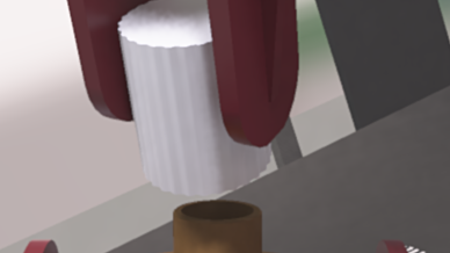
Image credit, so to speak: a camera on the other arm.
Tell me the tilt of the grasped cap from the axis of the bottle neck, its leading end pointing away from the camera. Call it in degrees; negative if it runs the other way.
21
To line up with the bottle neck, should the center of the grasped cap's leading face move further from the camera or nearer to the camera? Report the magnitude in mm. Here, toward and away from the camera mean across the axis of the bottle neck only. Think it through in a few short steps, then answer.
Leading end at [207, 158], bottle neck at [217, 210]
Gap along the axis ≈ 11.6 mm
Pushed straight on, it lands at [207, 216]
Its miss has a component of 6.4 px nearer to the camera
Scale that way ≈ 1.28 px/mm
Offset = 6.4 / 1.28 = 5.0 mm
Final answer: Further, 5.0 mm
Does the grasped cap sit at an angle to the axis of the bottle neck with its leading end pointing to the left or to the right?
Right
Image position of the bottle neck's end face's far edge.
[217, 199]
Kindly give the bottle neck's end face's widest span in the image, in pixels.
89 px
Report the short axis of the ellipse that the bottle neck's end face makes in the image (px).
23 px
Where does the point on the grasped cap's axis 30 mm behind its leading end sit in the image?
[188, 18]
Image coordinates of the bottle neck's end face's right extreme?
[262, 209]
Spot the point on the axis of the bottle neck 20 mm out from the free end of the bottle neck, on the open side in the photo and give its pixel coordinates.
[217, 113]
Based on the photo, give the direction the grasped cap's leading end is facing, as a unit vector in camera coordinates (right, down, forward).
[0.09, 0.89, 0.45]
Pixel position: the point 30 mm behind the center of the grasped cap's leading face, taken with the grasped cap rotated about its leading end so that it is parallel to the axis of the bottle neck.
[207, 5]
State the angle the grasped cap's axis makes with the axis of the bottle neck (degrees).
22°
